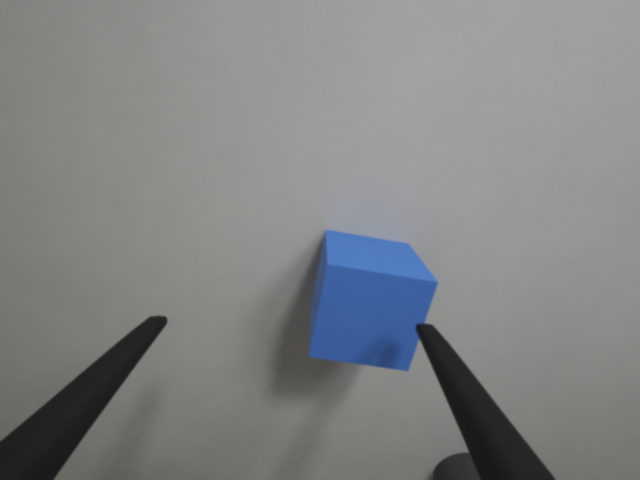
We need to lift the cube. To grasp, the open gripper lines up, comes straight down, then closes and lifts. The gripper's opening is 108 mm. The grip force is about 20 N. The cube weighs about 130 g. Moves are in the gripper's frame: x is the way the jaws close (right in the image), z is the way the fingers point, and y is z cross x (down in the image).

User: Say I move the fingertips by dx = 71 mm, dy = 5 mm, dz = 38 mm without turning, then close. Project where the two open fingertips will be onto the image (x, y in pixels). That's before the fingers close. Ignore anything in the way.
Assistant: [328, 291] and [522, 297]

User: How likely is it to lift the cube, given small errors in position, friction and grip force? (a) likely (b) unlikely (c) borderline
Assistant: b

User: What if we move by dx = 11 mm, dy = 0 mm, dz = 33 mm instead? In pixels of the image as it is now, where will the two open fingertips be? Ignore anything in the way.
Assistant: [216, 284] and [418, 290]

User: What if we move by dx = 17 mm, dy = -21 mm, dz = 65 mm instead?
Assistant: [241, 230] and [418, 235]

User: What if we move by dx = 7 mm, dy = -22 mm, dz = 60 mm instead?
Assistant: [220, 229] and [402, 235]

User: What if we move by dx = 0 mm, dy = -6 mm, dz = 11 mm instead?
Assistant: [176, 295] and [411, 302]
